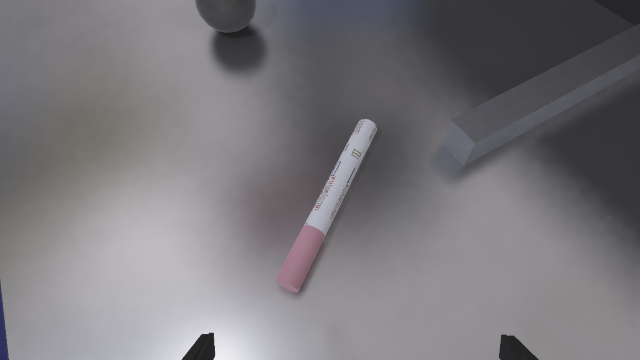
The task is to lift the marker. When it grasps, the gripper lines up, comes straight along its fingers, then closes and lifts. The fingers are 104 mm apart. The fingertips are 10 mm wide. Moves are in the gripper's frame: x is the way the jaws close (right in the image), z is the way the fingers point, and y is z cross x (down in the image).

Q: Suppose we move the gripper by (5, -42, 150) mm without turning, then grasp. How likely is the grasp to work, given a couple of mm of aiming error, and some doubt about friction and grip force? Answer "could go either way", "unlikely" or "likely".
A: unlikely

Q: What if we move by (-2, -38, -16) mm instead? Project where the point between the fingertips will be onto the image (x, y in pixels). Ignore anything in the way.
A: (356, 268)

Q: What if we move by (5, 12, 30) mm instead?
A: (362, 325)

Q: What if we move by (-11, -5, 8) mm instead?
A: (325, 319)
